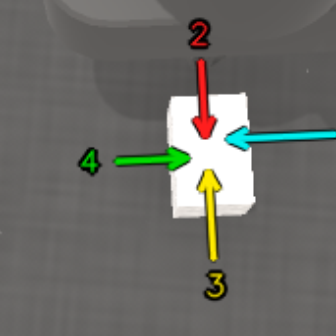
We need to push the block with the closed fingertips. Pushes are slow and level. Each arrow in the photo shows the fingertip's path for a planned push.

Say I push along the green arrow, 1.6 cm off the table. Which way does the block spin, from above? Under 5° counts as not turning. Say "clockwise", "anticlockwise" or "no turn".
no turn
